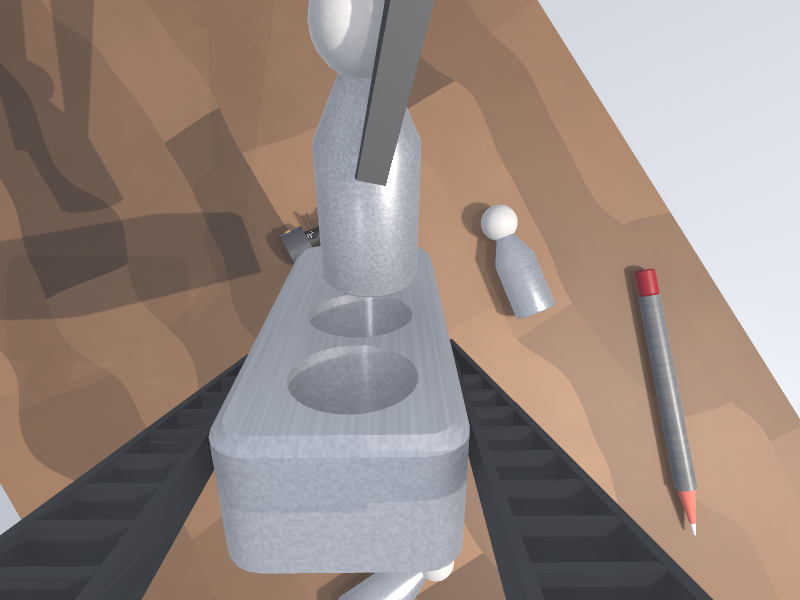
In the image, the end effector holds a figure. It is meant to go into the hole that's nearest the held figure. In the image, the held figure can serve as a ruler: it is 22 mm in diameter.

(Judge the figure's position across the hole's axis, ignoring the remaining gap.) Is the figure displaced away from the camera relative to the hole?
No
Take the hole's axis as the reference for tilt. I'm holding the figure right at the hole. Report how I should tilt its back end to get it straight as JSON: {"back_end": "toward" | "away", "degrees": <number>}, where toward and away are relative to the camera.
{"back_end": "away", "degrees": 12.6}
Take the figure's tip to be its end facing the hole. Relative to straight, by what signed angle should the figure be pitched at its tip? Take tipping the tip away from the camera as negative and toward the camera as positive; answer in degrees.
+12.6°
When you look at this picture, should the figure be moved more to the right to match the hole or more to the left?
left
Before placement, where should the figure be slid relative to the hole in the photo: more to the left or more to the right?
It should be slid more to the left.
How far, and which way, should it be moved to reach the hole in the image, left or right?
2.6 mm left
